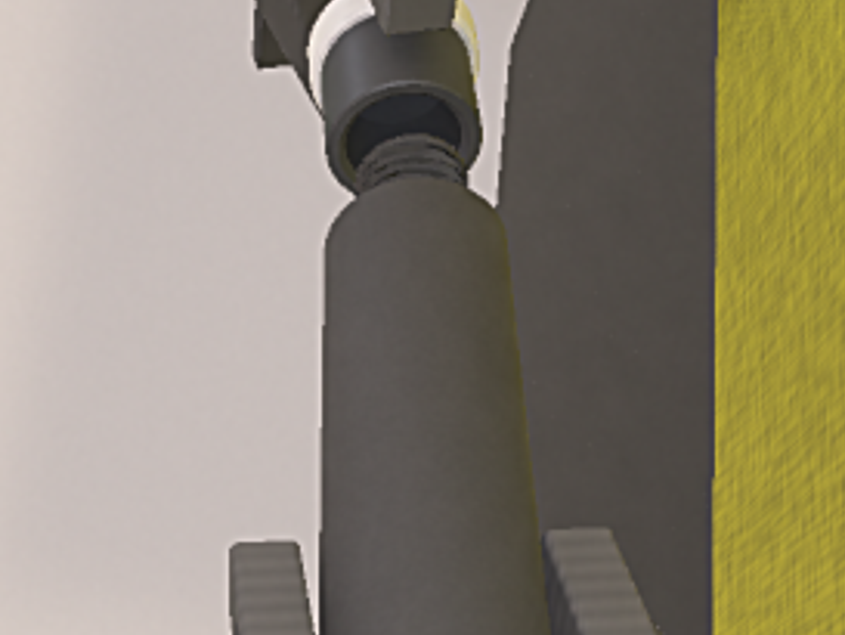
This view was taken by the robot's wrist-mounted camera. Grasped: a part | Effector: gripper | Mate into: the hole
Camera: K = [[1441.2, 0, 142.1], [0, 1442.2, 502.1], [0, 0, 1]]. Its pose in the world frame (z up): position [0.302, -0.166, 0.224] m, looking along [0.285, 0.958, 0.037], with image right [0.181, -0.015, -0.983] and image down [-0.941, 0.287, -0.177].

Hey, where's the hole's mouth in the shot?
(403, 146)
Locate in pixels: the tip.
(411, 179)
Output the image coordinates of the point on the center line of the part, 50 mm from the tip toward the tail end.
(423, 438)
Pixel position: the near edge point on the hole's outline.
(397, 100)
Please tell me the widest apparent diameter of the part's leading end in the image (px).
105 px
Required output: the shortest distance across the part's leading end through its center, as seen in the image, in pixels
84 px
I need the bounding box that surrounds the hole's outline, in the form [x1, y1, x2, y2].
[346, 99, 462, 190]
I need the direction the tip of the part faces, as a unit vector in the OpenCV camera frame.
[0.09, -0.75, 0.65]
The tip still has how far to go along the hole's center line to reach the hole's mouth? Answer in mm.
9.7 mm
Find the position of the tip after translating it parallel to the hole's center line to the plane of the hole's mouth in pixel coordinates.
(405, 134)
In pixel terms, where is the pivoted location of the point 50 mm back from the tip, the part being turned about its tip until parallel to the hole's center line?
(446, 457)
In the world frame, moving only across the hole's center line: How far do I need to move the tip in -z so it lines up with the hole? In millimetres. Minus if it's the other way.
0.3
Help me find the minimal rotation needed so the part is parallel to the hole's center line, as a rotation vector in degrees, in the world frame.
[2, -4, -3]
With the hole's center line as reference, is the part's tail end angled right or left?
Left
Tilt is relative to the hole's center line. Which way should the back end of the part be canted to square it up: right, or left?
It should be canted right.
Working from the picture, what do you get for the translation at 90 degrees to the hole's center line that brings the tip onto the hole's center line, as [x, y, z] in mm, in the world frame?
[-0.7, 2.1, -0.3]
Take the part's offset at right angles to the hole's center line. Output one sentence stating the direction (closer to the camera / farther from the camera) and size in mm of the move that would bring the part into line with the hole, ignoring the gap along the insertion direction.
Move it 2.2 mm farther from the camera.
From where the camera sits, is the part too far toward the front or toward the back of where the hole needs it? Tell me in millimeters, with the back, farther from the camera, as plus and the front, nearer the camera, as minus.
-2.2 mm
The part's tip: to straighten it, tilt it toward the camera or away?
Toward, by 4°.
